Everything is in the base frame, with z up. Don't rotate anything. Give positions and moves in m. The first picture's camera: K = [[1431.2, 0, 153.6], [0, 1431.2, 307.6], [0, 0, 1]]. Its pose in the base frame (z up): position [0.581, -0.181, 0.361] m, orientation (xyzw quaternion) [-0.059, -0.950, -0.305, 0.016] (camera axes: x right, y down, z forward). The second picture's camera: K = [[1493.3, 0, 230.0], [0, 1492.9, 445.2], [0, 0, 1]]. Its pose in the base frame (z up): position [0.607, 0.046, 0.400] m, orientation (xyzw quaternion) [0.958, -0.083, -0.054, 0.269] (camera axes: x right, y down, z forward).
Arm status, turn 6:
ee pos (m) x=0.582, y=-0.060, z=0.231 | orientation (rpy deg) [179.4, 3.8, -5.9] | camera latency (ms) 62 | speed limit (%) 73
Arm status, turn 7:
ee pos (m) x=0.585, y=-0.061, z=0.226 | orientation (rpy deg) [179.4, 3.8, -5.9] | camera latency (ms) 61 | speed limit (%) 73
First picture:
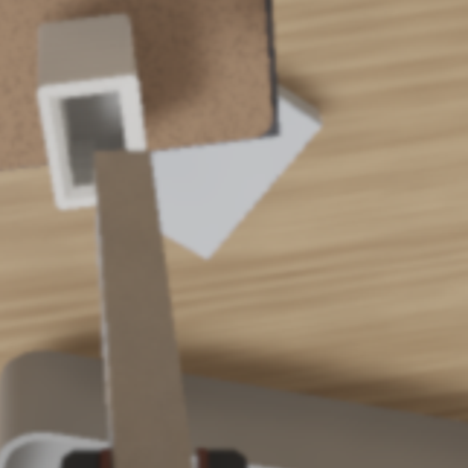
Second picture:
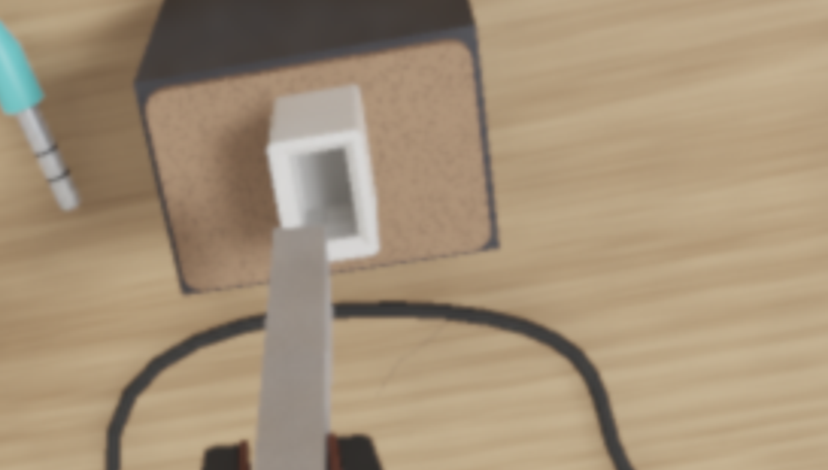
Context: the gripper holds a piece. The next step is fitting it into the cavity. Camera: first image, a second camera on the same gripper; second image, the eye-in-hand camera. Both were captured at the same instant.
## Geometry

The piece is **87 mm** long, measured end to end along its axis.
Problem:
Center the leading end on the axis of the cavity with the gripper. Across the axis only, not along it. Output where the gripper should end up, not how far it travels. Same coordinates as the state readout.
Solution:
x=0.589, y=-0.058, z=0.226

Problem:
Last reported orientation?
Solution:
[179.4, 3.8, -5.9]

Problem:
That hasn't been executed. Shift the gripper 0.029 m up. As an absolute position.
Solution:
x=0.585, y=-0.061, z=0.255

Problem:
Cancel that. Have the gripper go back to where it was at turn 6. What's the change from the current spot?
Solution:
x=-0.003, y=0.001, z=0.005
